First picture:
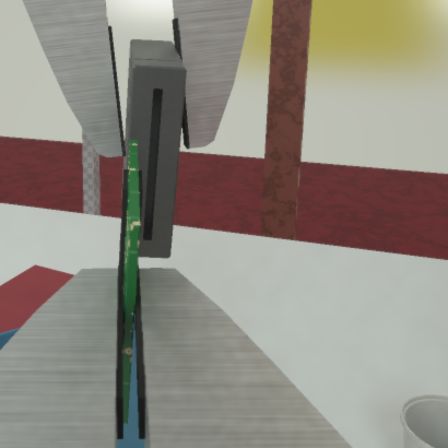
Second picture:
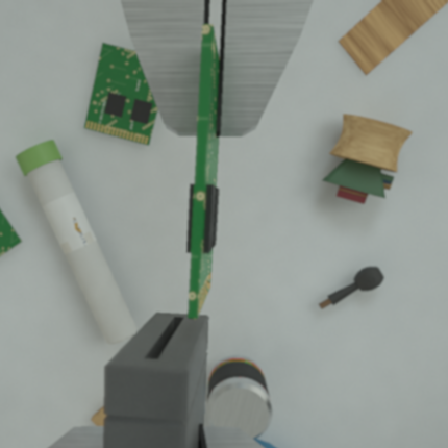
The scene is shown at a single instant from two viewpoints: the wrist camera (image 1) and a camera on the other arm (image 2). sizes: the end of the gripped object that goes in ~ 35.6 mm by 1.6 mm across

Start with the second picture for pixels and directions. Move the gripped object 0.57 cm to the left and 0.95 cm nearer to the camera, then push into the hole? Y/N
Yes. It's already straight, so go ahead.
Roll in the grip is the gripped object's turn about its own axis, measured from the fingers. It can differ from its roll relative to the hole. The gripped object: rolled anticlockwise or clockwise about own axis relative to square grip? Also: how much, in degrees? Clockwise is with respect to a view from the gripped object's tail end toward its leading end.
3 degrees clockwise
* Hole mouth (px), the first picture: [152, 167]
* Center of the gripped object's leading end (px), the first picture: [129, 216]
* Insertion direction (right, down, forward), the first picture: [0.00, -0.33, 0.94]
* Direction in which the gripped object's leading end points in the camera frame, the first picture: [0.02, -0.31, 0.95]
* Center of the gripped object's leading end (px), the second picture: [200, 301]
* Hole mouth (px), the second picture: [167, 334]
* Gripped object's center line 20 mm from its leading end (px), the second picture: [206, 191]
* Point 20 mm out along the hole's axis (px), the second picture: [171, 216]
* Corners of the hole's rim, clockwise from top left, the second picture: [174, 316], [184, 317], [158, 359], [143, 358]
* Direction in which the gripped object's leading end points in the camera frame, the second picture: [-0.04, 0.98, 0.19]
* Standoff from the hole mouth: 0.46 cm
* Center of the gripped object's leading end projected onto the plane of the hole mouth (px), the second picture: [199, 325]
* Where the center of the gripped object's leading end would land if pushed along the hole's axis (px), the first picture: [128, 207]
